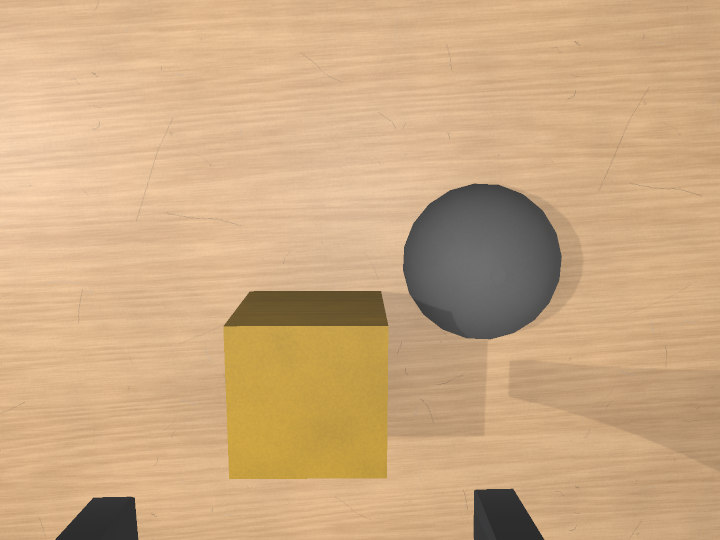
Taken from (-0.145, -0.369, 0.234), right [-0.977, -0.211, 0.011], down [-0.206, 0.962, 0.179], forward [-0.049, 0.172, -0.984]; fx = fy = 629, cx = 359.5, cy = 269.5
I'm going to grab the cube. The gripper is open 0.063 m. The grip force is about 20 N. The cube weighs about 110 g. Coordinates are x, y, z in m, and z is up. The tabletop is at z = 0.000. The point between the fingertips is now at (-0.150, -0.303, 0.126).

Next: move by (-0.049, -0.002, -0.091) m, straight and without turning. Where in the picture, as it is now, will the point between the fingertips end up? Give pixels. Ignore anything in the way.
(470, 384)

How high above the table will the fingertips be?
0.035 m

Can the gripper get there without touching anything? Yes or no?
No

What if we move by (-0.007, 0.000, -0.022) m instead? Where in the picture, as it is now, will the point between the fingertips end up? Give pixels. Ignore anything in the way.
(342, 466)

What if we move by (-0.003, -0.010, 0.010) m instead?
(327, 502)

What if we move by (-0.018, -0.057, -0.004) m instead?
(469, 235)

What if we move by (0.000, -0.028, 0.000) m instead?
(336, 378)
